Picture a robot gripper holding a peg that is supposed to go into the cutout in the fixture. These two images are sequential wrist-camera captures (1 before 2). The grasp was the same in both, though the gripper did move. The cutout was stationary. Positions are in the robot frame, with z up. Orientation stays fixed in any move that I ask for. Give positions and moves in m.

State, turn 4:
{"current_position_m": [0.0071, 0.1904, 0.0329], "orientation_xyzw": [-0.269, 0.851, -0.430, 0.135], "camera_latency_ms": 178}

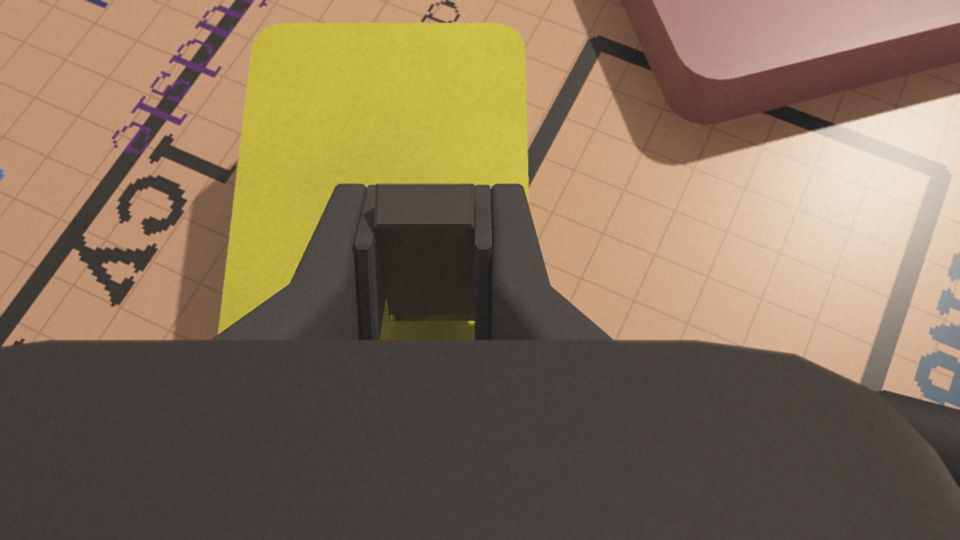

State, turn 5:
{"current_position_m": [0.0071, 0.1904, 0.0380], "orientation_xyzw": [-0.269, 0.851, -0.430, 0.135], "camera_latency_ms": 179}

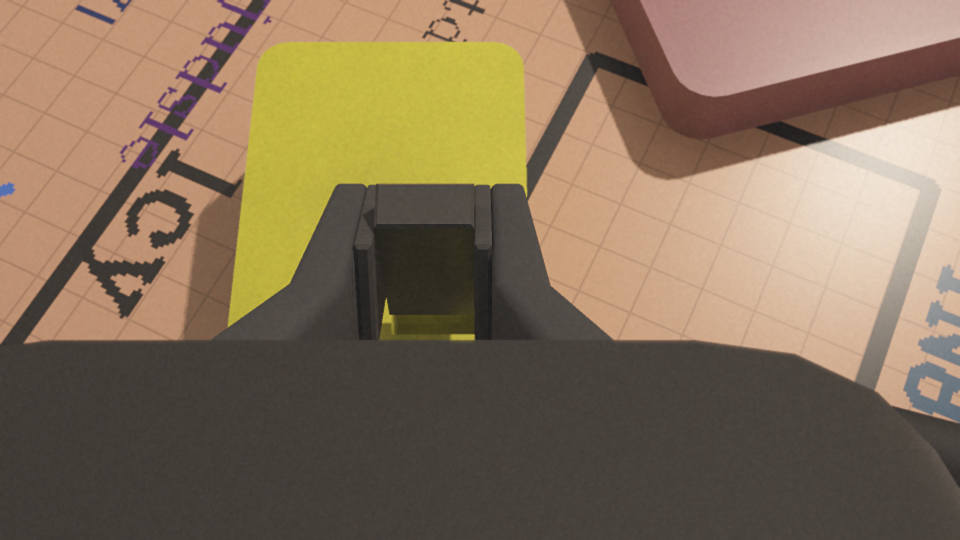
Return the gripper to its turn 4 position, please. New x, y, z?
[0.0071, 0.1904, 0.0329]
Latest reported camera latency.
179 ms
